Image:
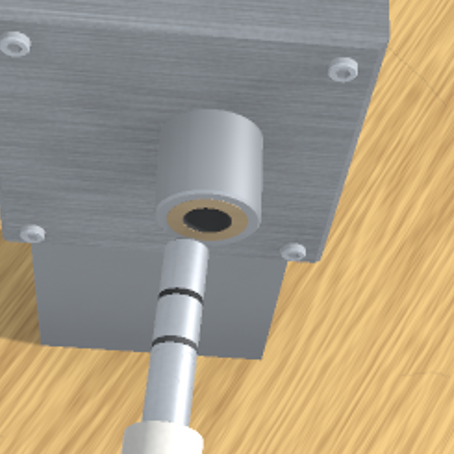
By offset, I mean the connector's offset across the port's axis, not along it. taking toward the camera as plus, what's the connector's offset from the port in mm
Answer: -3.8 mm
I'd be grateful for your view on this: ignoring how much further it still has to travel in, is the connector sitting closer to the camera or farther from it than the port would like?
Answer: farther
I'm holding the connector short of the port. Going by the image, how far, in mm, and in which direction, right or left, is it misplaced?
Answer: 2.7 mm, left
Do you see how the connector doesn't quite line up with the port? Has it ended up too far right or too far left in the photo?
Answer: It's ended up too far left.
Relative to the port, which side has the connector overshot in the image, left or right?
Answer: Left
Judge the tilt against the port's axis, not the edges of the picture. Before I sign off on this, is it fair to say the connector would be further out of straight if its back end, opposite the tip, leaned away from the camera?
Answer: No
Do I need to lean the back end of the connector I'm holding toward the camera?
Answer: No.
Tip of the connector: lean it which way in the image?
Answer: Left
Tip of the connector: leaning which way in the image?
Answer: Right
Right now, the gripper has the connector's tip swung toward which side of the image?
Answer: Right
